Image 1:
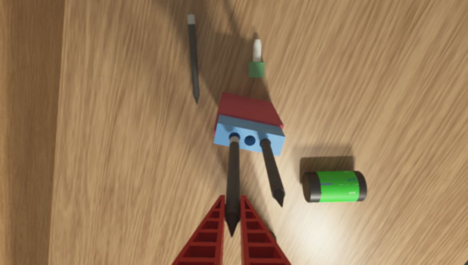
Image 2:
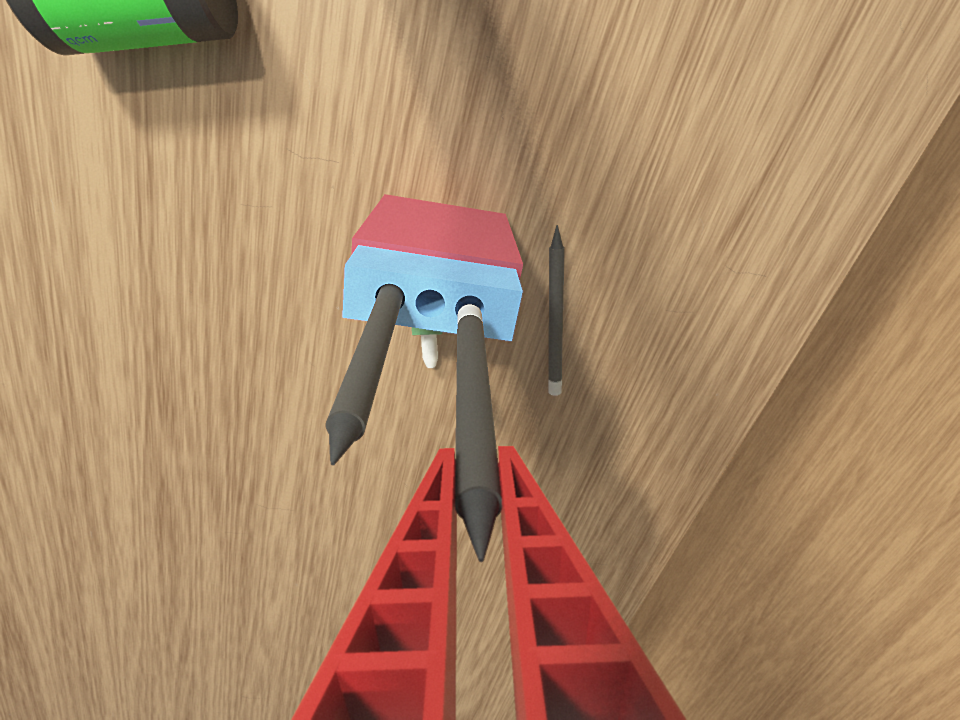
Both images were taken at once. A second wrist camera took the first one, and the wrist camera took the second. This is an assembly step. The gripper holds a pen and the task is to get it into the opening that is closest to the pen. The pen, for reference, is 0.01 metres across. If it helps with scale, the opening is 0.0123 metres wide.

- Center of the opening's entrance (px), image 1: (234, 137)
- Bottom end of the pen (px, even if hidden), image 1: (234, 140)
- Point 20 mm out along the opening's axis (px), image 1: (234, 145)
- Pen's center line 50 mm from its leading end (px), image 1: (233, 165)
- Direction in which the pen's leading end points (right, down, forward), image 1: [0.01, -0.40, 0.92]
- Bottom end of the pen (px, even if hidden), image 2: (469, 315)
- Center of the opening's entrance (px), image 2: (469, 309)
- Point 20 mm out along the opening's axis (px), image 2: (470, 329)
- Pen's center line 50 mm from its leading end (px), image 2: (472, 370)
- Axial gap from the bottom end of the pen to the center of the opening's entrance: 7 mm
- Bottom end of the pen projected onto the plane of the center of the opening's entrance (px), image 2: (469, 308)
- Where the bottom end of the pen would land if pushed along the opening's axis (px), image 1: (234, 137)

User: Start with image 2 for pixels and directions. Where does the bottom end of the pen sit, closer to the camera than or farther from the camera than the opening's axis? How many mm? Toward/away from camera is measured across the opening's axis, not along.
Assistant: 0 mm

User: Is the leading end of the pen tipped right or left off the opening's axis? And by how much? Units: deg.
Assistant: 0°

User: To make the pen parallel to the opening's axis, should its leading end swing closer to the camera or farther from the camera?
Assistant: Closer

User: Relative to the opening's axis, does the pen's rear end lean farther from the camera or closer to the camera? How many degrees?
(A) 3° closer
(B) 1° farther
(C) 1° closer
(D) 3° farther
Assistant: A

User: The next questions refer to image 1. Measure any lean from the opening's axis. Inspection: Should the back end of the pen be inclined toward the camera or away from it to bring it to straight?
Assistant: The back end should be inclined 3° toward the camera.

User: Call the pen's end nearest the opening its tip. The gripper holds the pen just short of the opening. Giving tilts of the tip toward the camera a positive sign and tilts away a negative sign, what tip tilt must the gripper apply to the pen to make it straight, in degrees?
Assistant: -3°
